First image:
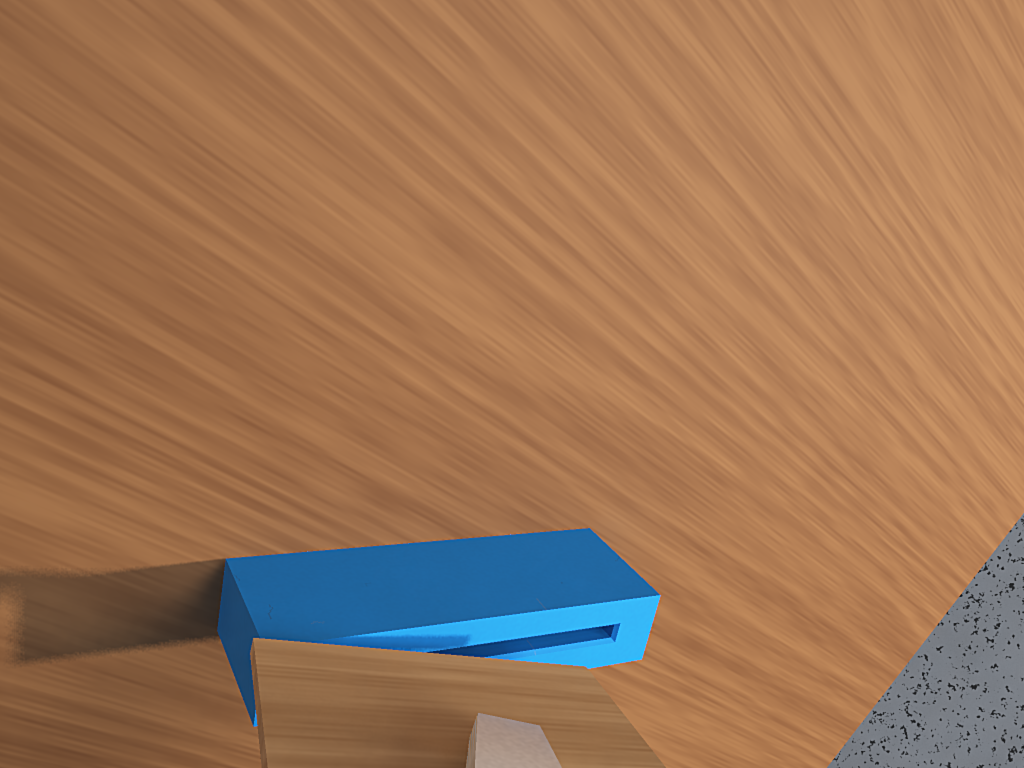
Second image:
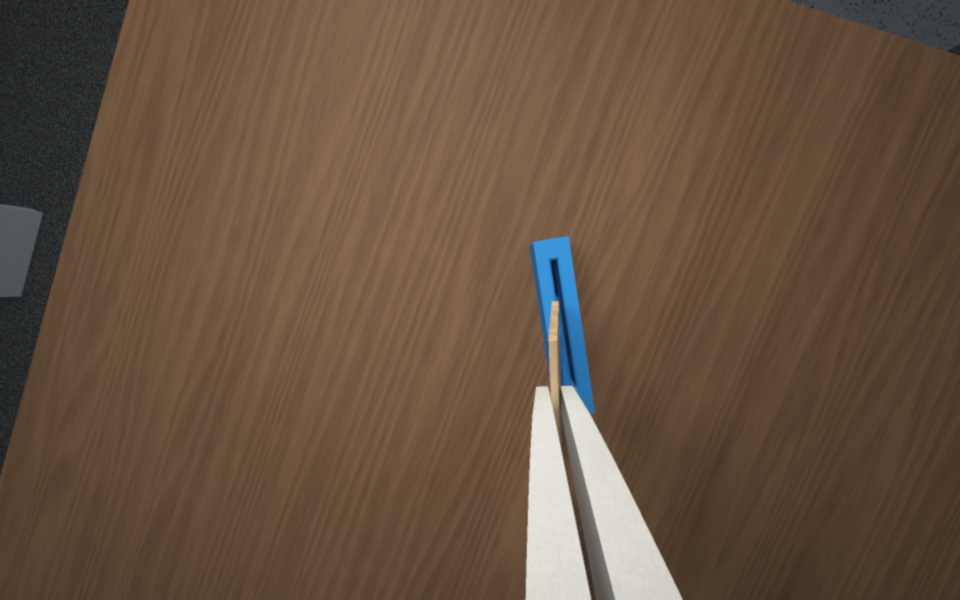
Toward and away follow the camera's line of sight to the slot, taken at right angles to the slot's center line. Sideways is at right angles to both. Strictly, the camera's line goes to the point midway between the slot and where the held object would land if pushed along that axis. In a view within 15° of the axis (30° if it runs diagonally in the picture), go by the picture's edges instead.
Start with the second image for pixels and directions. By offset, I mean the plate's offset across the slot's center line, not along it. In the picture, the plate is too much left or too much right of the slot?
Too much left
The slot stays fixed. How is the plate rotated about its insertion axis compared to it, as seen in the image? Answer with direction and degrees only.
clockwise 6.2 degrees
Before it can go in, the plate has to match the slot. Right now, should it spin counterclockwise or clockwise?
counterclockwise
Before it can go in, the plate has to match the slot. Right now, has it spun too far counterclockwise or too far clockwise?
clockwise
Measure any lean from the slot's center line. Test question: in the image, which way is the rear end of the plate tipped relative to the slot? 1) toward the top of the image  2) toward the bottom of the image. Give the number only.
2
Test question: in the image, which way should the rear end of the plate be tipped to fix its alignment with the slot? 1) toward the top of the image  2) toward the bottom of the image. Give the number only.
1
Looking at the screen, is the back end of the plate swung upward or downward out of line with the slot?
downward
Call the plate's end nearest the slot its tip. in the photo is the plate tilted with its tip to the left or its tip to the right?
right
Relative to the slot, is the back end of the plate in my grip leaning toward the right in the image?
No
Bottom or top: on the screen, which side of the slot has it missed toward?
bottom
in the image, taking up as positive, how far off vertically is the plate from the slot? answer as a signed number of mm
-15.6 mm
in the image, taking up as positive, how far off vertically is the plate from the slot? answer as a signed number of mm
-15.6 mm
